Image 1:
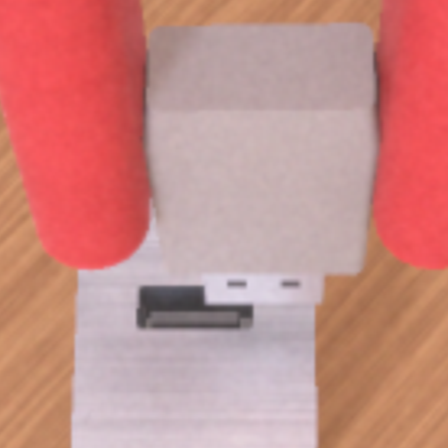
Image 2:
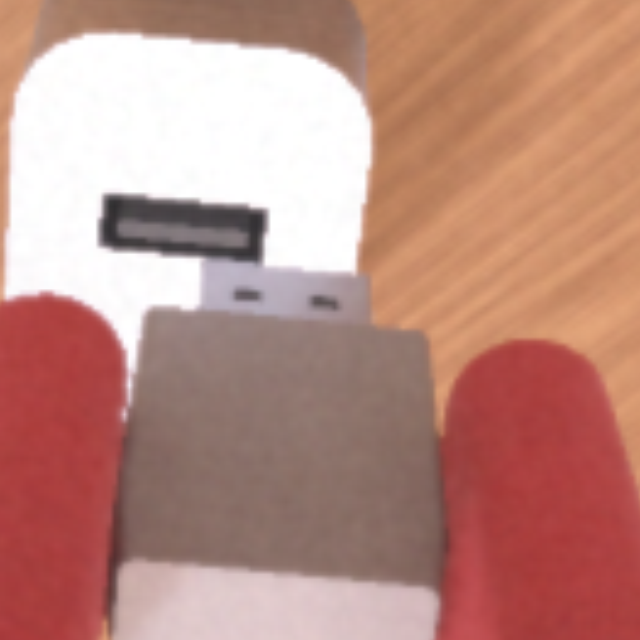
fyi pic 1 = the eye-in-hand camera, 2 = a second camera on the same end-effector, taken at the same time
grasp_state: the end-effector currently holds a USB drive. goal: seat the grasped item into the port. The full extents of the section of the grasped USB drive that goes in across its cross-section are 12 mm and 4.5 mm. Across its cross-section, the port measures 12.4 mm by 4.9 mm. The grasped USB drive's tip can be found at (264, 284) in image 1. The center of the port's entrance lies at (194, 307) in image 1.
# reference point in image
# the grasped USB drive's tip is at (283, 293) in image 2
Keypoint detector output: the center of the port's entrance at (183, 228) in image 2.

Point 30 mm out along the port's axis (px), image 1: (180, 207)
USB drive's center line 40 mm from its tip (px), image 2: (275, 594)
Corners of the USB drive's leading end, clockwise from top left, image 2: (201, 256), (371, 273), (363, 329), (196, 313)
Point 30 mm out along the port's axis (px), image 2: (160, 448)
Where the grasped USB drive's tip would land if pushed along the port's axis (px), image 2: (284, 239)
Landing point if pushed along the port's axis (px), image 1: (264, 308)
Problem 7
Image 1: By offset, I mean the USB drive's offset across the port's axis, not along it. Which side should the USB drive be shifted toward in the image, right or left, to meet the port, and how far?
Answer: Left, 7.5 mm
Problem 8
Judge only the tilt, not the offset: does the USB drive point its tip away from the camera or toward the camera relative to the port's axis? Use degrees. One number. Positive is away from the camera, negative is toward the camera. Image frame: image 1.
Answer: -4
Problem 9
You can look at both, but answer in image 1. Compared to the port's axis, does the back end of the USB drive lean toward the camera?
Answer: No
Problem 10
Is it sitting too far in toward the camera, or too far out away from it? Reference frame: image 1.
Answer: Too far in toward the camera
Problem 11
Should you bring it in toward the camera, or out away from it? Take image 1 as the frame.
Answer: Out away from it
